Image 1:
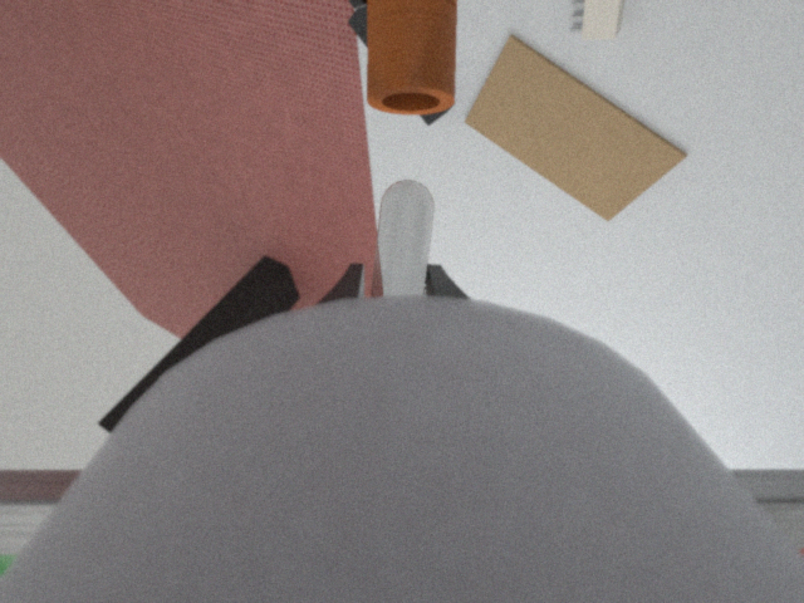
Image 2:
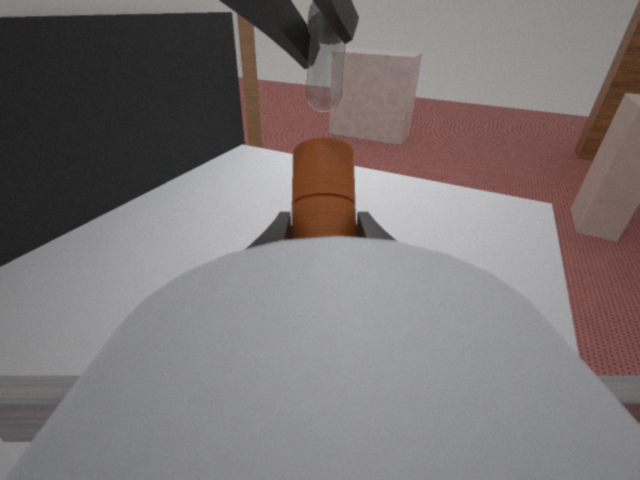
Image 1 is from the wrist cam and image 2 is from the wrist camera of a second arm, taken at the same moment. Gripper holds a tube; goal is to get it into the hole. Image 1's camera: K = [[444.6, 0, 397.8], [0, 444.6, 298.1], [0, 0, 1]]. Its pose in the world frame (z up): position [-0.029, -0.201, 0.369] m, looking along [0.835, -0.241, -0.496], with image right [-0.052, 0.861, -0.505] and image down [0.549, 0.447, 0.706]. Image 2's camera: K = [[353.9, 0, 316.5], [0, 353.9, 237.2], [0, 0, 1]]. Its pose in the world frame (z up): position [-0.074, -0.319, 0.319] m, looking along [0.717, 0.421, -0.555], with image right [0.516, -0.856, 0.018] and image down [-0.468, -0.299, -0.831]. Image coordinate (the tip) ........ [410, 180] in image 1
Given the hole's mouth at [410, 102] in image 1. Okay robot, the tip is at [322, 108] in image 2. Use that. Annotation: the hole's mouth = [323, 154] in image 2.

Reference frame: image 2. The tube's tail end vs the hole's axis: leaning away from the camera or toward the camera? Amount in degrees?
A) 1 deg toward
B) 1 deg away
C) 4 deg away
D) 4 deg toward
D

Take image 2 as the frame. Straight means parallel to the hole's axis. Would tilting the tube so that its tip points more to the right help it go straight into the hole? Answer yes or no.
yes

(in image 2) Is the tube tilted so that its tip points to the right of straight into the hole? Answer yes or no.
no

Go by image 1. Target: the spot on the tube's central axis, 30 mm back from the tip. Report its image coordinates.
[398, 285]

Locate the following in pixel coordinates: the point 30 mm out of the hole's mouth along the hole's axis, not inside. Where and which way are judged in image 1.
[409, 212]

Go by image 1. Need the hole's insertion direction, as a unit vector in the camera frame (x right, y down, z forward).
[0.01, -0.99, -0.12]

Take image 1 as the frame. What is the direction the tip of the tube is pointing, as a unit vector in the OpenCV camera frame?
[0.11, -0.99, -0.12]

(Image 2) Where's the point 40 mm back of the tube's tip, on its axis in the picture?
[329, 27]

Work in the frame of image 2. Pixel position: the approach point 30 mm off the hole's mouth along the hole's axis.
[322, 90]

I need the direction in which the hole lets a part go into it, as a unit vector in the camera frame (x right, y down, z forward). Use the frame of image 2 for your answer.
[0.00, 0.96, -0.28]

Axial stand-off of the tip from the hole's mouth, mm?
21.1 mm

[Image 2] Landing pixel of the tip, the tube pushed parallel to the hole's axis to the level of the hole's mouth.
[322, 154]

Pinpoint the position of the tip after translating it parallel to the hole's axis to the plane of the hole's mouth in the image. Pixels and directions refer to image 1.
[411, 102]

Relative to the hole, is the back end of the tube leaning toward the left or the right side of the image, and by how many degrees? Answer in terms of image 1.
Toward the left side, 6 degrees

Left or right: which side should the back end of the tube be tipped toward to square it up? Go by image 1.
Right
